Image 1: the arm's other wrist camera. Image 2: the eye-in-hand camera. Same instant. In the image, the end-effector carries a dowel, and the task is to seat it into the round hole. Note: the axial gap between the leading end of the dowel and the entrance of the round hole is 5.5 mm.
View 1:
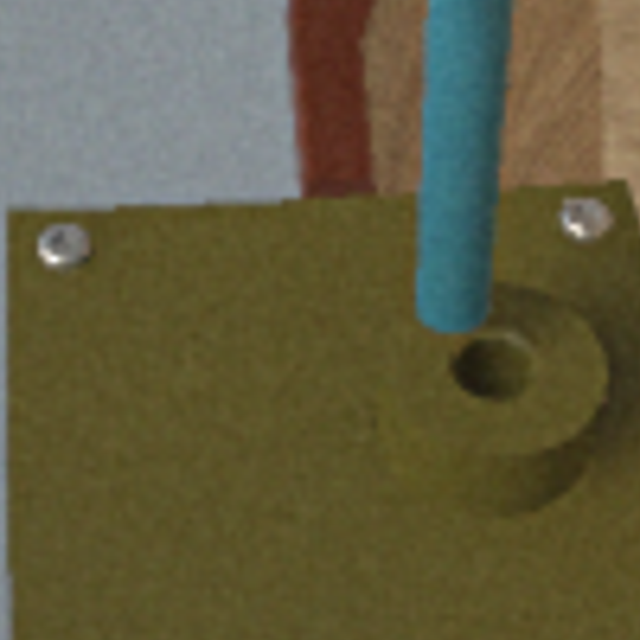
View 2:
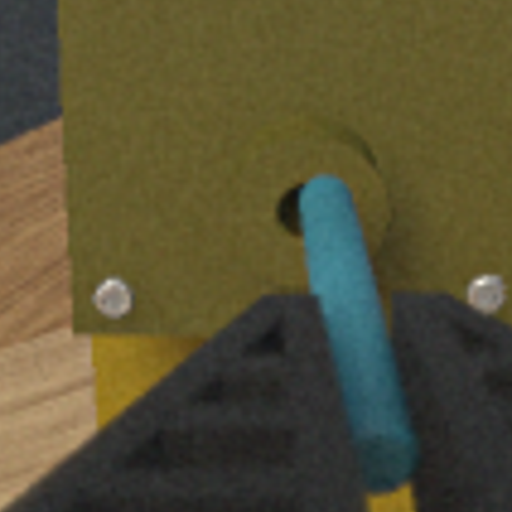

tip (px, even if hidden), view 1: [452, 311]
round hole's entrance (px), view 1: [494, 364]
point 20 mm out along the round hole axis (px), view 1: [521, 199]
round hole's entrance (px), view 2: [308, 214]
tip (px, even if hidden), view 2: [325, 199]
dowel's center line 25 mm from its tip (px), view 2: [341, 278]
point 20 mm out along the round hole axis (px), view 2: [318, 283]
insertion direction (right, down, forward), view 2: [-0.10, -0.31, 0.94]
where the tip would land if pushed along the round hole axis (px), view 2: [322, 183]
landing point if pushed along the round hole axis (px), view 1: [447, 353]
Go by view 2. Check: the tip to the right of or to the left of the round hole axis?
right
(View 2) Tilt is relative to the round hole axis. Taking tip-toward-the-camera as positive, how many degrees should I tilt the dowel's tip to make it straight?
2.9 degrees
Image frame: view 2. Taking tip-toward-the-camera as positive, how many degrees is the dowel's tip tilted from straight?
-2.9 degrees
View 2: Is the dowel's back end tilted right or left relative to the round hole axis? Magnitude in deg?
0.1 degrees right
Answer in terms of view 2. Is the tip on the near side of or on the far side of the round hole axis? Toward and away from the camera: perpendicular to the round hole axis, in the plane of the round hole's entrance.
near side
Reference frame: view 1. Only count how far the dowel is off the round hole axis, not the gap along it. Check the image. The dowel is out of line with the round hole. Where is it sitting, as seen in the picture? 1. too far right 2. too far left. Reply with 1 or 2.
2
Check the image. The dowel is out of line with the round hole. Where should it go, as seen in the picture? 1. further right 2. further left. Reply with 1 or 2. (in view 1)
1
